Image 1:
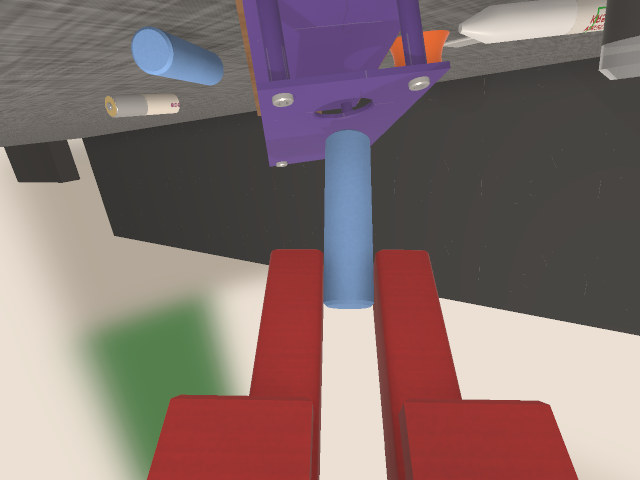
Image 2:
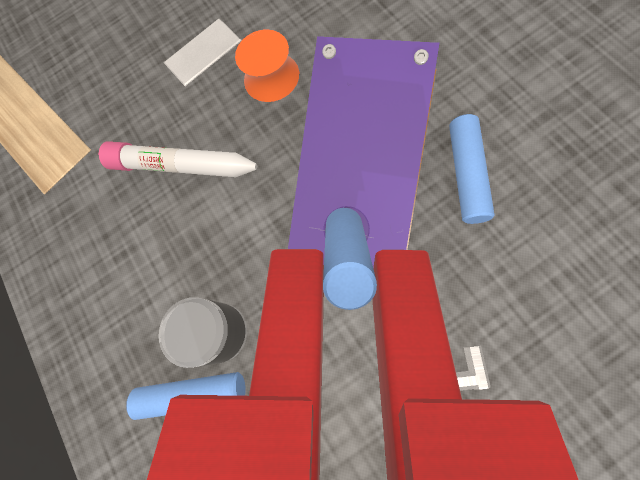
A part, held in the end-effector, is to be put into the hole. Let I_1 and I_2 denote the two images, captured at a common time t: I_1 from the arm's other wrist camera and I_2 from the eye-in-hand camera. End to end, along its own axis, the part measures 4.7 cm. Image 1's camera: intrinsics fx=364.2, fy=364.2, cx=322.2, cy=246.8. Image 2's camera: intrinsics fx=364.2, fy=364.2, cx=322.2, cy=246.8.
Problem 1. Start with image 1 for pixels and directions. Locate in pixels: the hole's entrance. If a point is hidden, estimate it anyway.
(343,109)
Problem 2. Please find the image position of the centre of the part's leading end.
(347,140)
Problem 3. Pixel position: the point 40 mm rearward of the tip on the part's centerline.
(348,278)
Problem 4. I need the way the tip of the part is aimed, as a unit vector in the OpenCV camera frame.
[0.01, -0.96, 0.28]
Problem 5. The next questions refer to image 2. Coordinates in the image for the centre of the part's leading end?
(343,224)
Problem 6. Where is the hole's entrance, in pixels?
(346,229)
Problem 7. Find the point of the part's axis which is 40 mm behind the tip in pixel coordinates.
(348,274)
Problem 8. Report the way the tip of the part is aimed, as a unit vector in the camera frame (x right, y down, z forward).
[0.02, -0.38, 0.93]
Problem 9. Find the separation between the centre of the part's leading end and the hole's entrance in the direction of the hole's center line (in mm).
8.1 mm
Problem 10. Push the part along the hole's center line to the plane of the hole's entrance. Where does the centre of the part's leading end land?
(346,224)
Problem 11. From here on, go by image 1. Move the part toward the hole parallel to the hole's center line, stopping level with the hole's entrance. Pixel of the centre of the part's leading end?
(343,112)
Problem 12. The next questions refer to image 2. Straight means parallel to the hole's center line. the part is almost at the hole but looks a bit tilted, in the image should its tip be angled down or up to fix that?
its tip should be angled down.
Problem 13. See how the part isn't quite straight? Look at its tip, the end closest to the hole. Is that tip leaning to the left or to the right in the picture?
Left
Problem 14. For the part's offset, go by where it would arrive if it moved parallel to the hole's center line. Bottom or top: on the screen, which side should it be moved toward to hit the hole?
bottom
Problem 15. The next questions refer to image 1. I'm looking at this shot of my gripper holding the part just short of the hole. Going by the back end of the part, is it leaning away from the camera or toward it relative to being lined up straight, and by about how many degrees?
Toward the camera, 20°
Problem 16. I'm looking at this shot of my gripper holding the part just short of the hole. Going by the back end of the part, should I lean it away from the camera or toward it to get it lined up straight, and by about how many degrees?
Away from the camera, 20°
